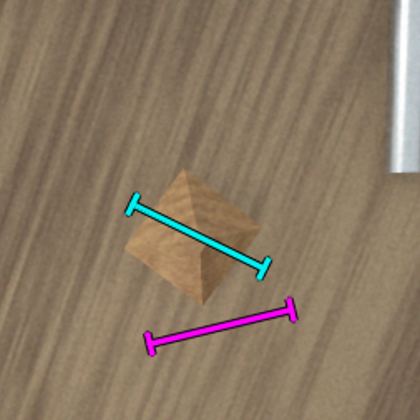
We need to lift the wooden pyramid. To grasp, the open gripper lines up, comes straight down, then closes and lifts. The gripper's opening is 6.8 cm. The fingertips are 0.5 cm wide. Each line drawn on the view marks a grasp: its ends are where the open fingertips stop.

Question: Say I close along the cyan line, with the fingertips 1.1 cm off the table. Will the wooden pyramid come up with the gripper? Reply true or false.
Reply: false
